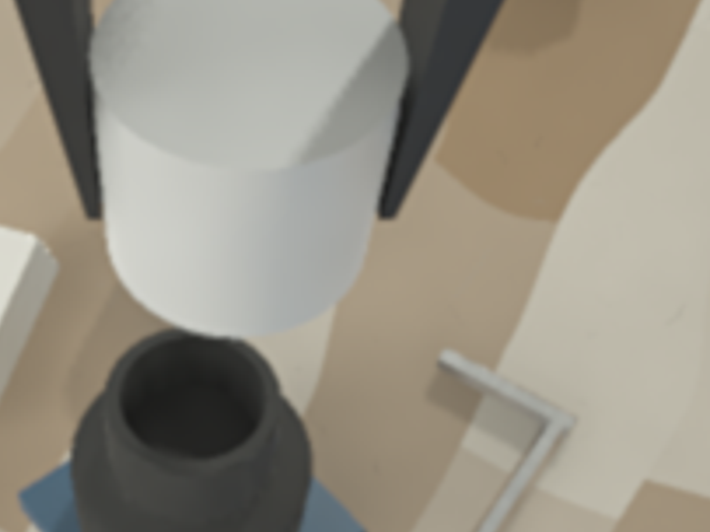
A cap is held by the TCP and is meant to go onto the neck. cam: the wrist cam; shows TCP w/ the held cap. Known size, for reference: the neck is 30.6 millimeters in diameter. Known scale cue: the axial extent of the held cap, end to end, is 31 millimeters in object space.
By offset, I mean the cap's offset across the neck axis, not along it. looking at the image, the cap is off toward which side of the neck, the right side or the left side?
the right side
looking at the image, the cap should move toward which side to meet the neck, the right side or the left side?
the left side
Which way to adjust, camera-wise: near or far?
Near.
